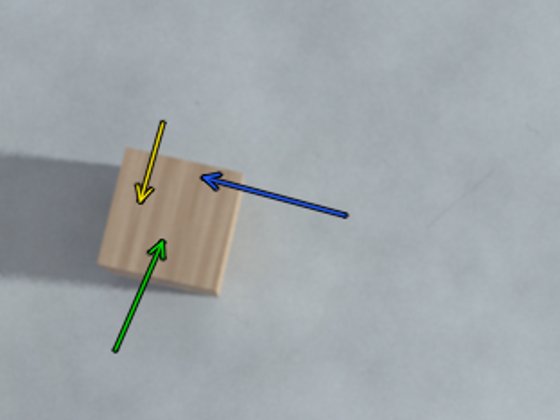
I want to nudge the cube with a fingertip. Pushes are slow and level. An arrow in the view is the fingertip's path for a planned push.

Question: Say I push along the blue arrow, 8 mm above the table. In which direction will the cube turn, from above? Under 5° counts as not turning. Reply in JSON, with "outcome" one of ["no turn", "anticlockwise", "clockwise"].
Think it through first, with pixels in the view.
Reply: The push goes from (345, 215) to (204, 177).
In the view, it goes mostly left.
The center of mass is at (174, 225). Projected to the push's height, it's at (176, 229).
The push's line passes above the center of mass.
Pushing left, above the center of mass, turns it counterclockwise.
Answer: {"outcome": "anticlockwise"}
